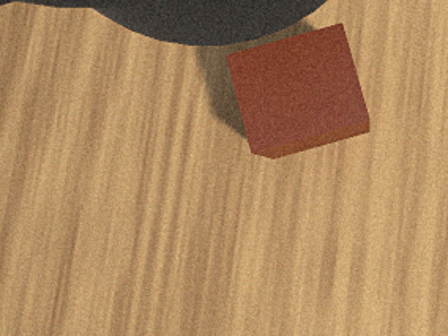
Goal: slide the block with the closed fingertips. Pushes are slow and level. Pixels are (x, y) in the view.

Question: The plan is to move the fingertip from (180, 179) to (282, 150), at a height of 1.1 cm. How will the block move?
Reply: It slides, and turns counterclockwise by about 15° (seen from above).
